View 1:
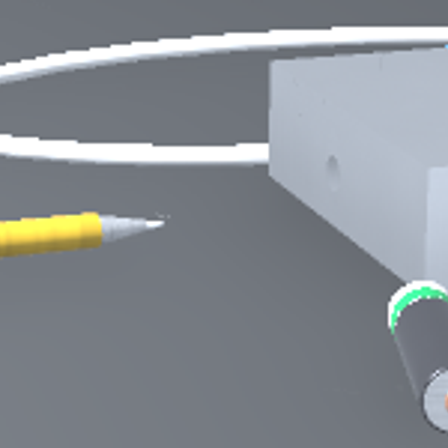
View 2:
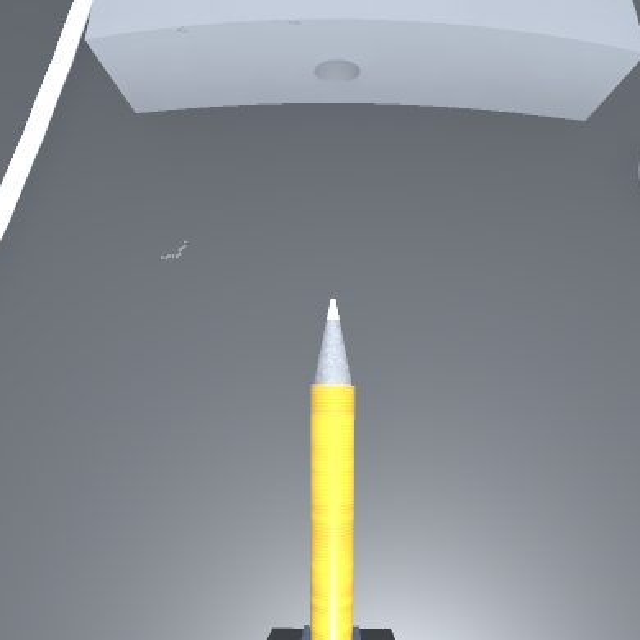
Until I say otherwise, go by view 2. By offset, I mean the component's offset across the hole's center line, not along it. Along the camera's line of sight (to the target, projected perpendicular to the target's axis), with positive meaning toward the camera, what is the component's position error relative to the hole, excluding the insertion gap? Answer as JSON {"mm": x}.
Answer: {"mm": -8}
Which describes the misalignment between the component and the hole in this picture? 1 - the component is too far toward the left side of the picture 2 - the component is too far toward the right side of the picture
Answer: 1
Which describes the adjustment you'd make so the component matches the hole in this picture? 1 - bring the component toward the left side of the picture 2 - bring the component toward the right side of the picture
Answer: 2
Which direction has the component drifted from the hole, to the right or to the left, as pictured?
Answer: It has drifted to the left.
